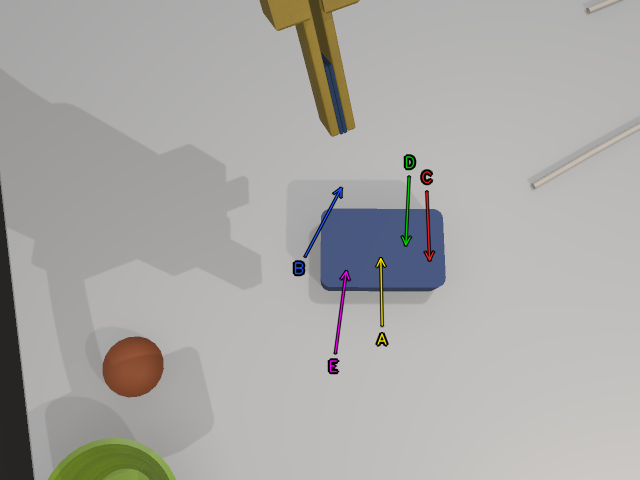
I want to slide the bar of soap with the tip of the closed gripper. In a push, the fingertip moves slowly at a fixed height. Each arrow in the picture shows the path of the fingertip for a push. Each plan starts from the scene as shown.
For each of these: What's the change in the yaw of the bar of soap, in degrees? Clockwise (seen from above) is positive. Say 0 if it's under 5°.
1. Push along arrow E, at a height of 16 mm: 26
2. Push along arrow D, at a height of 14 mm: 25
